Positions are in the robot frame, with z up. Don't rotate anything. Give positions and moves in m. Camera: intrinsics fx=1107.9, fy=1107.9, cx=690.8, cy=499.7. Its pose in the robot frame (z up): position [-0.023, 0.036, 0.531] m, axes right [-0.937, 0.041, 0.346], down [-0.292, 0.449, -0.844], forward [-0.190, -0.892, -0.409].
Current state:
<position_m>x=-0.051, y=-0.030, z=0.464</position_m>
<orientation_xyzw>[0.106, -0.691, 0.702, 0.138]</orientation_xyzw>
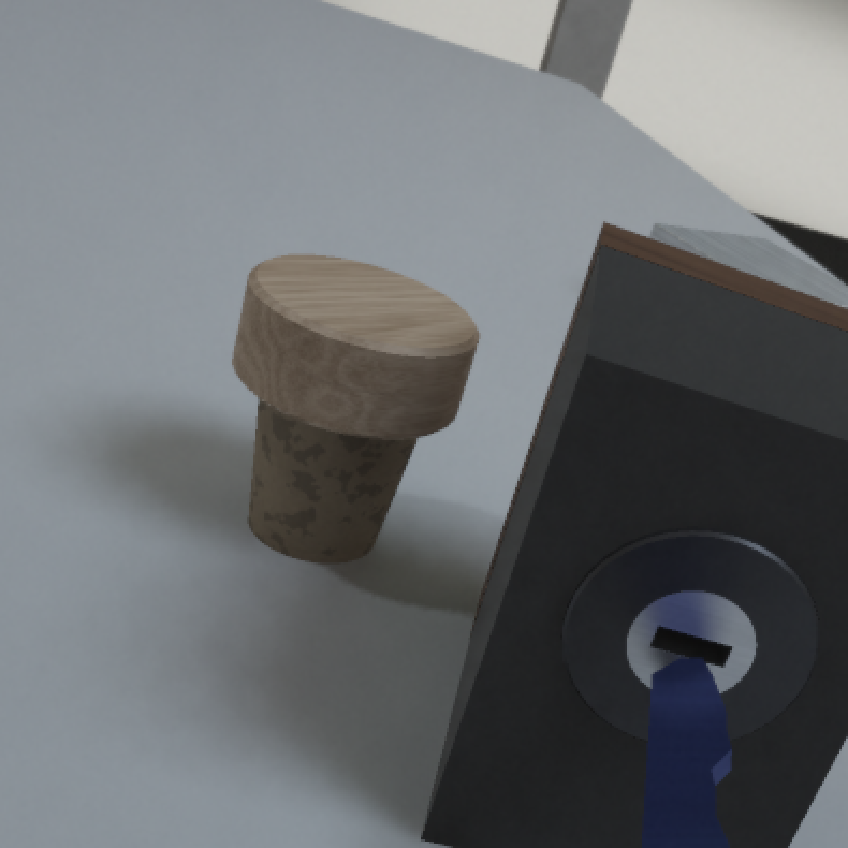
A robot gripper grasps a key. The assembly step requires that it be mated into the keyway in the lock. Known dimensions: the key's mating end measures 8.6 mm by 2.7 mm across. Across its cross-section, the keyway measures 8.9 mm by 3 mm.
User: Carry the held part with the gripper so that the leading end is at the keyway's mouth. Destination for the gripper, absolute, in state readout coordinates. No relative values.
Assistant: x=-0.050, y=-0.030, z=0.467

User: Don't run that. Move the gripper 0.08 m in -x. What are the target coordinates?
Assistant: x=-0.131, y=-0.030, z=0.464
